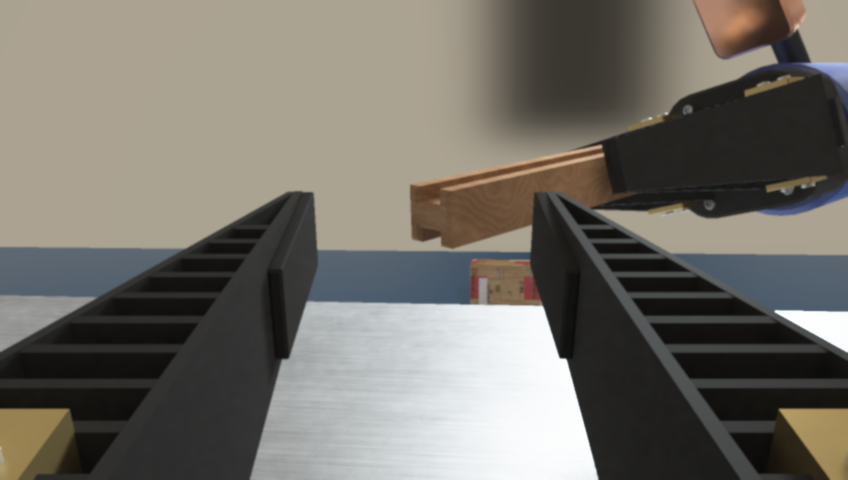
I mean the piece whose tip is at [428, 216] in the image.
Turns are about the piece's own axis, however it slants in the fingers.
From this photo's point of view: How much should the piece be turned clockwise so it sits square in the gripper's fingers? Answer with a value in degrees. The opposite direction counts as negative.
-18

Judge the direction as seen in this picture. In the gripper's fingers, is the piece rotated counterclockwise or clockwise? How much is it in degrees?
clockwise, 18°
